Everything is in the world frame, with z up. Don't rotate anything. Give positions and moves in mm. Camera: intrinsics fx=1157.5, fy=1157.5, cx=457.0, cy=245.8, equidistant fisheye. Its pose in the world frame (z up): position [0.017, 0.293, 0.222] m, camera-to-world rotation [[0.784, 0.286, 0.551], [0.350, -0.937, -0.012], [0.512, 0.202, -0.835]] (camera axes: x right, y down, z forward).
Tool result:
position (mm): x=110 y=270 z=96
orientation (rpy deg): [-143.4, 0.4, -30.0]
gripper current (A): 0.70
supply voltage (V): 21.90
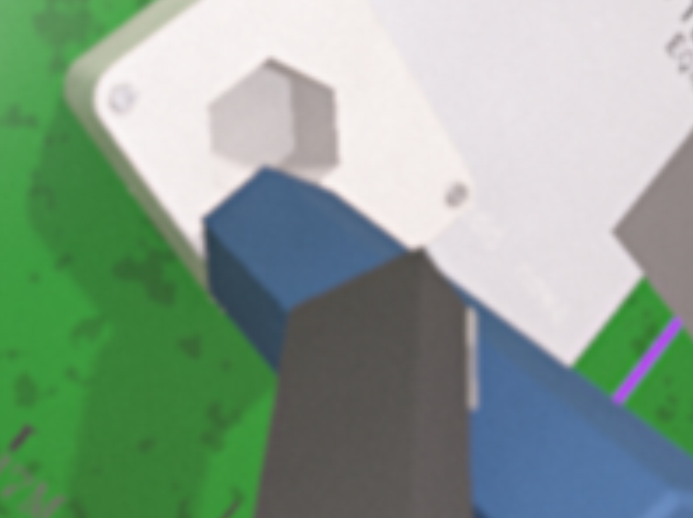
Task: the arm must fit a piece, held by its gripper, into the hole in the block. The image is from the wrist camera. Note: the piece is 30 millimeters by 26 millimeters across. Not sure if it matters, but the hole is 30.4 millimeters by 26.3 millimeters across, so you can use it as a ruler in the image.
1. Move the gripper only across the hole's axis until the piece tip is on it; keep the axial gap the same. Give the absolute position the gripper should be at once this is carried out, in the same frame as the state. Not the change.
x=108 y=288 z=96

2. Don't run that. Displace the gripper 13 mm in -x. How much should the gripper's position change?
x=-13 y=0 z=0
